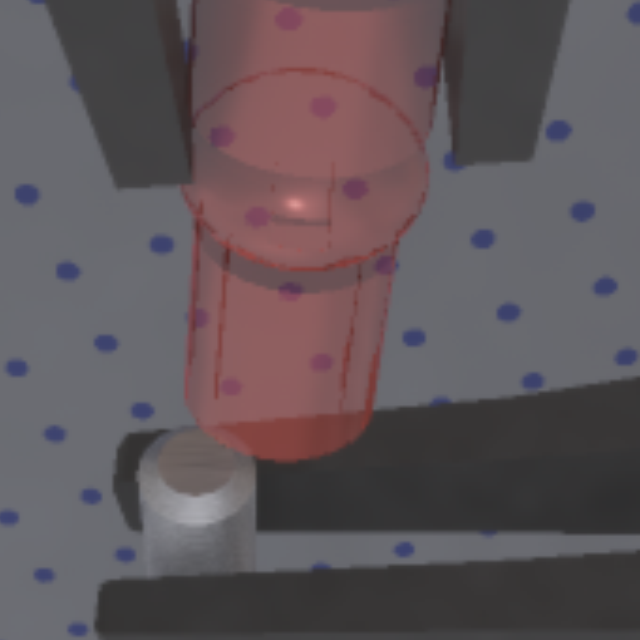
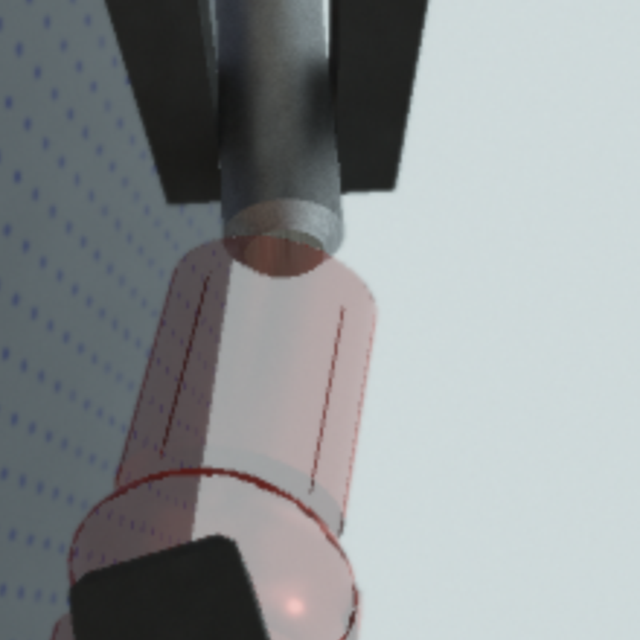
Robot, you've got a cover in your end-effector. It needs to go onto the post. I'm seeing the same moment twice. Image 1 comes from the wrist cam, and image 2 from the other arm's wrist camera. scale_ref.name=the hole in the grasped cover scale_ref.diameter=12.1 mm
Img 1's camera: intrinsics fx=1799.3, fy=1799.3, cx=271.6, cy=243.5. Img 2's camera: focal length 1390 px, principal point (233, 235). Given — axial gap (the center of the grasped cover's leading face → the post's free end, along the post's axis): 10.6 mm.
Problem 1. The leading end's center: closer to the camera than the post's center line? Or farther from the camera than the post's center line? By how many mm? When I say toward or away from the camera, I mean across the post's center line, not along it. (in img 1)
farther, 0.6 mm
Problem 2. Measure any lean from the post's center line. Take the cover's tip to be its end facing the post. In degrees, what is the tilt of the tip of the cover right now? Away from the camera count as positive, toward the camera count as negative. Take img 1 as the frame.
-12°
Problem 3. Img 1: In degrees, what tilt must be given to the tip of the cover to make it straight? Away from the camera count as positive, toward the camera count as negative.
+12°
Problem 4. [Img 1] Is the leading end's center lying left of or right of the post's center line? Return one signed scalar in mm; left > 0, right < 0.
-8.0
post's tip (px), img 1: (196, 462)
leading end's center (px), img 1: (279, 394)
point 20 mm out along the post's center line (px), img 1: (191, 341)
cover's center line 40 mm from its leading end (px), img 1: (318, 29)
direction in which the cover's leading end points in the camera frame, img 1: [-0.08, 0.78, 0.62]
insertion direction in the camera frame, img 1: [-0.01, 0.63, 0.77]
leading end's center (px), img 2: (273, 301)
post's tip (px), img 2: (284, 254)
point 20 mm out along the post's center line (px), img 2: (296, 442)
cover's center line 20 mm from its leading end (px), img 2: (228, 507)
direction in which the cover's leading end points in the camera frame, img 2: [0.19, -0.76, 0.62]
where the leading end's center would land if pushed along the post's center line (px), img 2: (268, 203)
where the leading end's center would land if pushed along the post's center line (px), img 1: (277, 456)
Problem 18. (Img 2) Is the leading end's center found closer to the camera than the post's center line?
yes
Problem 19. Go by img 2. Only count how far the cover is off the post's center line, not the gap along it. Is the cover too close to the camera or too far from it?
Too close
